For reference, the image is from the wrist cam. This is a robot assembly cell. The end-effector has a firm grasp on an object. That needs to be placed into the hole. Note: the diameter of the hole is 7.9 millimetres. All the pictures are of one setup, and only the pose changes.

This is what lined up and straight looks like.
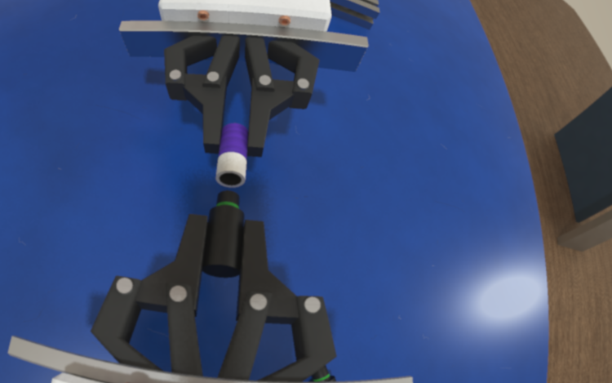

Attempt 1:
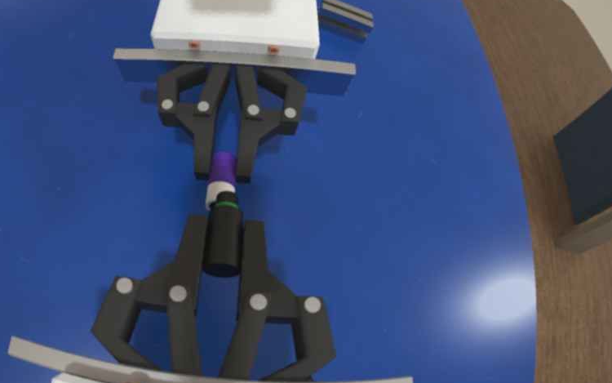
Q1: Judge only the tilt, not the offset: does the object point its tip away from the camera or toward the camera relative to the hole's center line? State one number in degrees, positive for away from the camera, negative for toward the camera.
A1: +2
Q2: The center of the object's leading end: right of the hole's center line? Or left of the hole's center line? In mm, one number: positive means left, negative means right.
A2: -3
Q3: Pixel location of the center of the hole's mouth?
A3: [219, 207]
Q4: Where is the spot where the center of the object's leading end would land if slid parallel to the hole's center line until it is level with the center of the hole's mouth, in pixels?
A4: [228, 190]

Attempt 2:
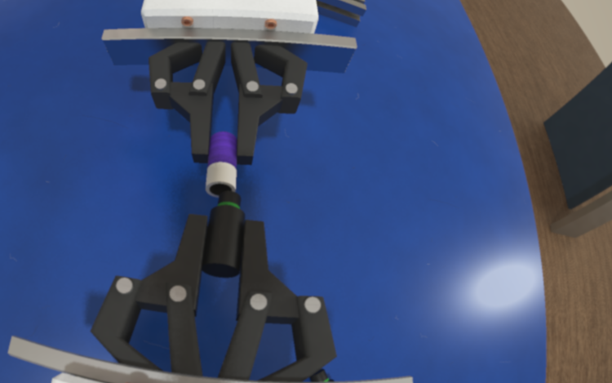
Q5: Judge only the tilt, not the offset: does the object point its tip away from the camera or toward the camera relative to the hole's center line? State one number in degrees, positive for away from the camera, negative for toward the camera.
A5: +2
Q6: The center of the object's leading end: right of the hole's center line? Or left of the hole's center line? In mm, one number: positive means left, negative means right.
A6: -3
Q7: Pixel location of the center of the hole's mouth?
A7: [220, 189]
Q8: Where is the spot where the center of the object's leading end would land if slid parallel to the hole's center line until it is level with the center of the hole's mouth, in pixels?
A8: [230, 190]

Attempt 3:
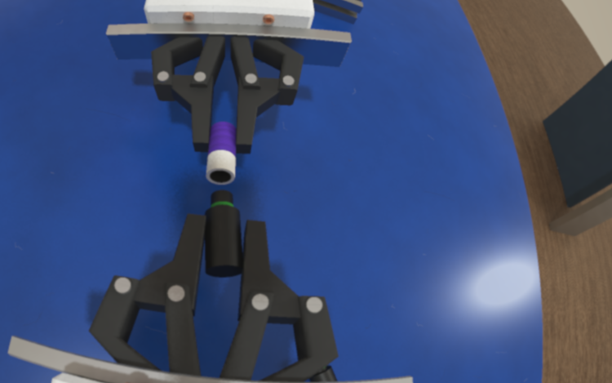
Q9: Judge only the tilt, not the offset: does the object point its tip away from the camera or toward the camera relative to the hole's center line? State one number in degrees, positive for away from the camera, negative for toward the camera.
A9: 0
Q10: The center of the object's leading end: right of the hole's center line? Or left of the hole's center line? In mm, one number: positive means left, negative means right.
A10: -1
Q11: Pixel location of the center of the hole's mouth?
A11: [220, 176]
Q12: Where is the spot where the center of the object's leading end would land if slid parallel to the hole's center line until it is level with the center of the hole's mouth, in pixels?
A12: [223, 173]

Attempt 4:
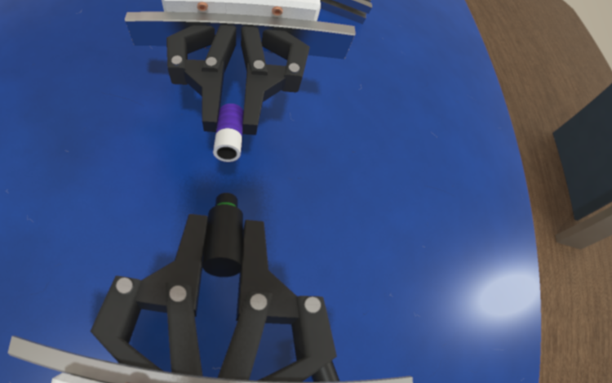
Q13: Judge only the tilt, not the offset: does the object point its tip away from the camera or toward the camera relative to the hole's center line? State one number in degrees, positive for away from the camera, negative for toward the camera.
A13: +10
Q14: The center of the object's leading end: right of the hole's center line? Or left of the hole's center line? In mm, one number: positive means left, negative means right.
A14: -2
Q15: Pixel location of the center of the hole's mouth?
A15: [226, 153]
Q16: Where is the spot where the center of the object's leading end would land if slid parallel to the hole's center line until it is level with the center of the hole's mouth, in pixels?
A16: [231, 151]

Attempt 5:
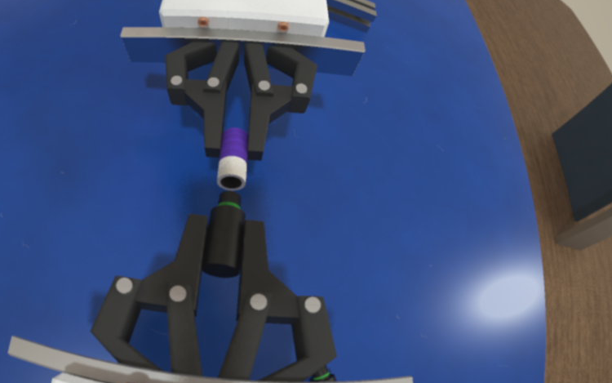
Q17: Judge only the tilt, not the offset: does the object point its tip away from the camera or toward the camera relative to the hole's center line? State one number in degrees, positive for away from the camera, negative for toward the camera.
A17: +1
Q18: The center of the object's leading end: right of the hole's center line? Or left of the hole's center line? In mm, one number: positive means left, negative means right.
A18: 0
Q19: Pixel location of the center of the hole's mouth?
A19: [231, 182]
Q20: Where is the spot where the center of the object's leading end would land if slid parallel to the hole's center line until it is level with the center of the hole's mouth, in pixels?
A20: [232, 177]

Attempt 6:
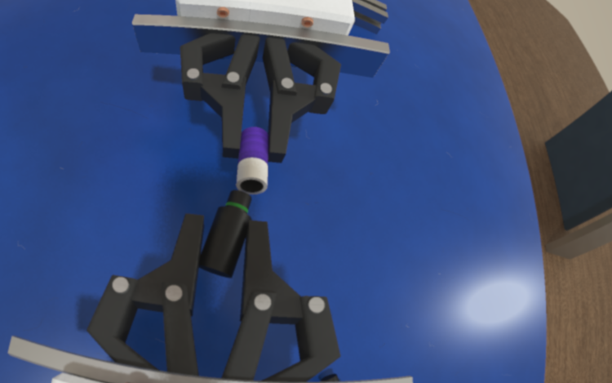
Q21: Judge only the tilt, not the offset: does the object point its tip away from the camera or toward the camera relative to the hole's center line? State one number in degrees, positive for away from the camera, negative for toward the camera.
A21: -11
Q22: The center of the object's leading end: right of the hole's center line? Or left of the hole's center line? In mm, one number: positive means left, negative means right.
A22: +3
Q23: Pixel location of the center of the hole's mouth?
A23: [251, 186]
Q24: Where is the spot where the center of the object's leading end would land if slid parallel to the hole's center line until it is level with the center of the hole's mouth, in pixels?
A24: [241, 188]

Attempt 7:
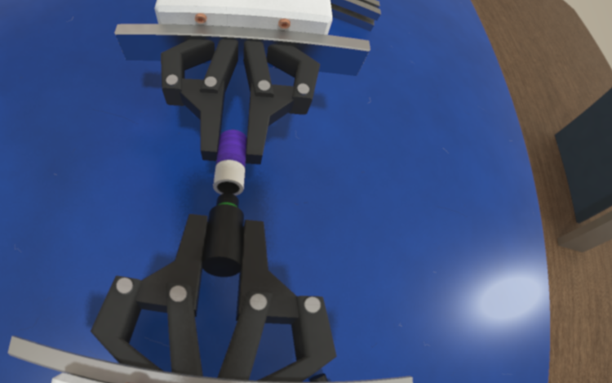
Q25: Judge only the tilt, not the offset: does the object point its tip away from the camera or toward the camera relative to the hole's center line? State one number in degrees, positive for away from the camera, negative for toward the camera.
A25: +11
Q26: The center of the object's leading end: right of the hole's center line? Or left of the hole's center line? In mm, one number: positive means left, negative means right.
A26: 0
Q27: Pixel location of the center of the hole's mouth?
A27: [228, 188]
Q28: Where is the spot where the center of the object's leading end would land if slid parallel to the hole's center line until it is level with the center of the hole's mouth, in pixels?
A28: [228, 192]
